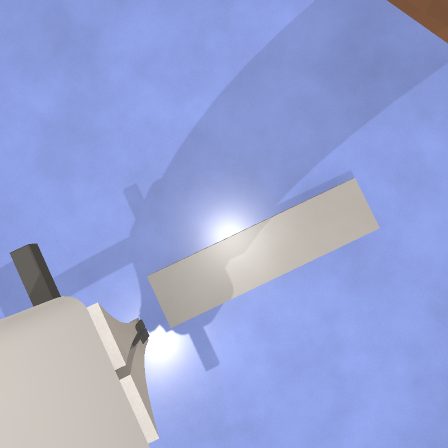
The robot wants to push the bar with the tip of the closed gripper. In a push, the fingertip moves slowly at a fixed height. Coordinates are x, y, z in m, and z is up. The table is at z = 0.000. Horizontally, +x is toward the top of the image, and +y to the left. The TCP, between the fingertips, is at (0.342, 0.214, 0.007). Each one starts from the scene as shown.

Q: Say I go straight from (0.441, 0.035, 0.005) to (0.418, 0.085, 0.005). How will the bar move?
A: It slides along with almost no turn.

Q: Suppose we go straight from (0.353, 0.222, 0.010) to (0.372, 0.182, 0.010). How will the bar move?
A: It slides along with almost no turn.

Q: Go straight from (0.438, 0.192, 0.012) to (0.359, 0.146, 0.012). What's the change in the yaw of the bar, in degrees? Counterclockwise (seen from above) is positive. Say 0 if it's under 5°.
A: 38
